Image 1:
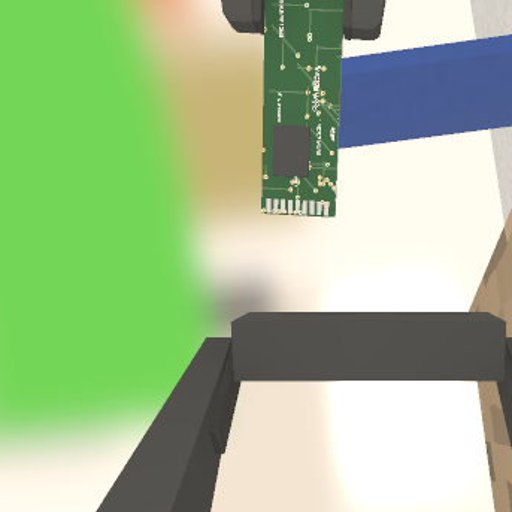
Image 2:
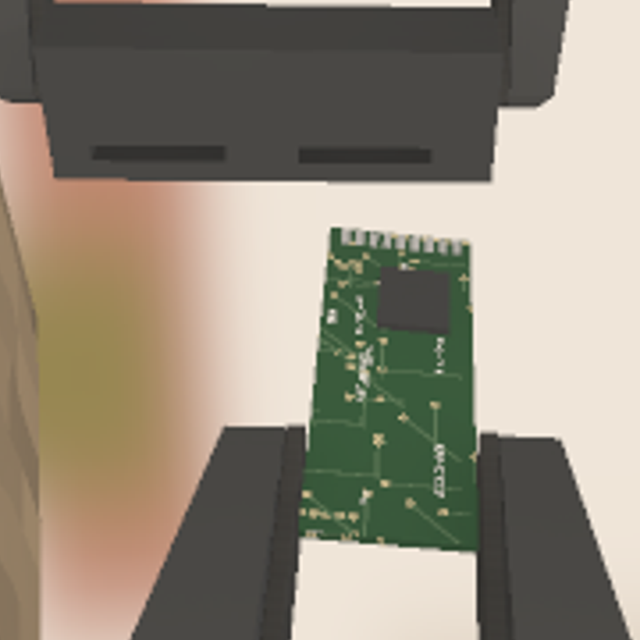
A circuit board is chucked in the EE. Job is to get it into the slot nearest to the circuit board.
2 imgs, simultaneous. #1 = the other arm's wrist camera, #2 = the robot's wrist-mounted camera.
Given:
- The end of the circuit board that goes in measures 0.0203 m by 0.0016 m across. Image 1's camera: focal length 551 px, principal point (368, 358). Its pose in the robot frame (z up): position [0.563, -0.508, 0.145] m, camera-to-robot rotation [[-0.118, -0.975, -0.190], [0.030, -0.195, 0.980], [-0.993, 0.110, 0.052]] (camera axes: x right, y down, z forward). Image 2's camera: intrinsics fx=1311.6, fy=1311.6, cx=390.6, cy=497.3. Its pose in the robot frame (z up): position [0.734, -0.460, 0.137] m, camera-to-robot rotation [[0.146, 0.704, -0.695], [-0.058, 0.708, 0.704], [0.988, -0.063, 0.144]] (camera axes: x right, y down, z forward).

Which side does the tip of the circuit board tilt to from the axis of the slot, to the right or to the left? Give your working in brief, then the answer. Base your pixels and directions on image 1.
Tip at (298, 215)
50 mm back along its center line: (304, 15)
If it were straight, that would be at (293, 15)
The difference has a component of 10.7 px to the right
At about 3.92 px/mm, that's 10.7 / 3.92 = 2.7 mm
Its tail end leans asin(2.7 / 50) = 3° that way, so its tip points to the left
Answer: left
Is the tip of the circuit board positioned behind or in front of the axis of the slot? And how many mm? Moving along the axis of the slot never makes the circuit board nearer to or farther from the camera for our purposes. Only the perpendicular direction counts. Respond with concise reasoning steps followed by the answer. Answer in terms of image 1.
Image 1: tip at (298, 215), slot at (317, 313)
Image 2: tip at (399, 238), slot at (364, 155)
Let g be the gap along the axis, d the offset away from image 1's camera, and s the offset to the right in image 1
s ≈ -4.9 mm
In image 1 it looks 27.0 mm out along the axis: 0.99 g + 0.11 d = 27.0
In image 2 it looks 11.7 mm out along the axis: 0.5 g + 0.86 d + 0.06 s = 11.7
Solving: g = 27.5 mm, d = -2.0 mm
Answer: in front, 2.0 mm
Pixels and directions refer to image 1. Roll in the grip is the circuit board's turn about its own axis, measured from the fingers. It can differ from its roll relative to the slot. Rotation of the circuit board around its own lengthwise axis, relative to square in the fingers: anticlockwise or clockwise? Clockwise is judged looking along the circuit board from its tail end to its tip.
clockwise
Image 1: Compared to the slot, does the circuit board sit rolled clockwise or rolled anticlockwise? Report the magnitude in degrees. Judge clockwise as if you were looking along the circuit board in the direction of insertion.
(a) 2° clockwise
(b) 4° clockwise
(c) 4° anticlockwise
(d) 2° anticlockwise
b
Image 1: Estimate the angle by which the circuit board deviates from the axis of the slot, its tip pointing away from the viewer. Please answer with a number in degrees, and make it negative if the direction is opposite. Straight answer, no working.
0
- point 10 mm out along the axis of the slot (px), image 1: (317, 278)
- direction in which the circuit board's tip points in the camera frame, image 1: [-0.06, 0.98, 0.20]
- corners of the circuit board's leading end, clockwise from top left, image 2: (330, 226), (470, 240), (468, 249), (329, 235)
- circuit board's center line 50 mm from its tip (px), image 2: (390, 476)
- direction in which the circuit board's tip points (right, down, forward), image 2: [0.03, -0.70, 0.71]
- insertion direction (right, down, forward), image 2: [-0.03, -0.71, 0.71]
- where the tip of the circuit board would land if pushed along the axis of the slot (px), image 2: (394, 140)
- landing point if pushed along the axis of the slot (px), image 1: (300, 314)
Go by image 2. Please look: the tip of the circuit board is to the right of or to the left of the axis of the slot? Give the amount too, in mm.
right, 4.8 mm
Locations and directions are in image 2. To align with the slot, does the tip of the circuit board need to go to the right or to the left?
left
